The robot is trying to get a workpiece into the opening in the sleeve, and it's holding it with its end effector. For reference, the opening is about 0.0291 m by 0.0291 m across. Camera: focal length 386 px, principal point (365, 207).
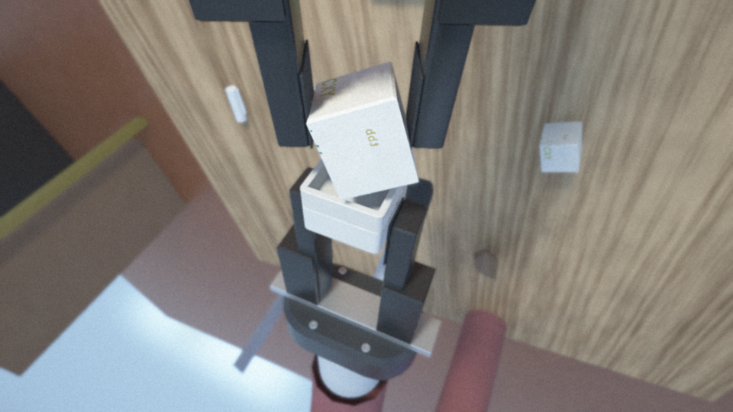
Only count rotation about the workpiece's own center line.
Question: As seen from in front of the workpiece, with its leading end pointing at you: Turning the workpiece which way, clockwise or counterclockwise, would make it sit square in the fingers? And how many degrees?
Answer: 0°
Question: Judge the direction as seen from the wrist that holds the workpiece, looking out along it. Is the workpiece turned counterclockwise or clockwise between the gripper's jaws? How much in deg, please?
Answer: 0°
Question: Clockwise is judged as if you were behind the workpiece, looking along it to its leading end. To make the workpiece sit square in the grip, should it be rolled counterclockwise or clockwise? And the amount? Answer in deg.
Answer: 0°
